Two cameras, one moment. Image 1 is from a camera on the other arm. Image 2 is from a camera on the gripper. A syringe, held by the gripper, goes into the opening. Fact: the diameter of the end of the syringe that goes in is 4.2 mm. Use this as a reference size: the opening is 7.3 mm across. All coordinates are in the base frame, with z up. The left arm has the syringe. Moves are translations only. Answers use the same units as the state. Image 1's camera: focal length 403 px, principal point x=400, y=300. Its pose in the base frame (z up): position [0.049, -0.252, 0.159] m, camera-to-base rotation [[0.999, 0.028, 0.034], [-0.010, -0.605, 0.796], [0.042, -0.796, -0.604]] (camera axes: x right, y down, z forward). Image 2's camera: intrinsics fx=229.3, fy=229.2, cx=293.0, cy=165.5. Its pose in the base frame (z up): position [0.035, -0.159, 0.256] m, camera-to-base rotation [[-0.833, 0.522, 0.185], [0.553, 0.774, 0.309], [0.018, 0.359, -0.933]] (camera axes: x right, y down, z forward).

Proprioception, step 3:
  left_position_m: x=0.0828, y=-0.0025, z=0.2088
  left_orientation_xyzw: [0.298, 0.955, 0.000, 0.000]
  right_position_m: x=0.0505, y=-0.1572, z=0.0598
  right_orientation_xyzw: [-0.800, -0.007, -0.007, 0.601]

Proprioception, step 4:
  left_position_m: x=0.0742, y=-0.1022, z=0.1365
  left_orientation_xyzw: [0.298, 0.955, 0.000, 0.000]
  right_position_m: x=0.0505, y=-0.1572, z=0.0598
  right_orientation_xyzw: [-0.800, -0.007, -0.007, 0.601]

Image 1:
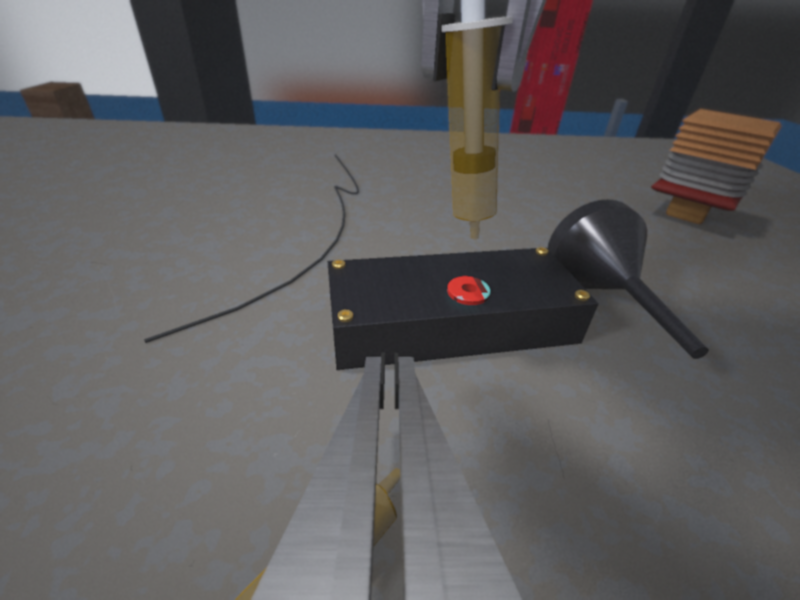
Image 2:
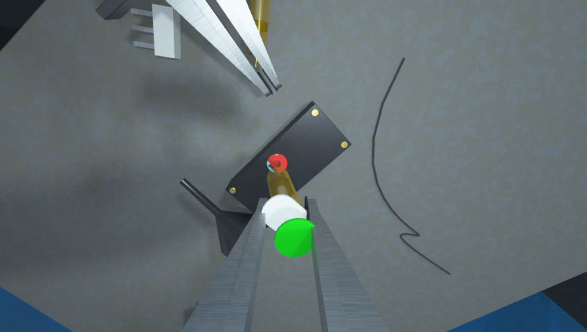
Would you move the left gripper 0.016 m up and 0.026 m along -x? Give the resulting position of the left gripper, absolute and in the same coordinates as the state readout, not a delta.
x=0.0482, y=-0.1022, z=0.1525

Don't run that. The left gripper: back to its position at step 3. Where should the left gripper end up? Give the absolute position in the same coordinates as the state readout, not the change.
x=0.0828, y=-0.0025, z=0.2088

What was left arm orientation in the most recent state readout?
[0.298, 0.955, 0.000, 0.000]

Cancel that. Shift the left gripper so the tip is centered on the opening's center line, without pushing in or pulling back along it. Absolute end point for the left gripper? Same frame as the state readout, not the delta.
x=0.0759, y=-0.1008, z=0.1365
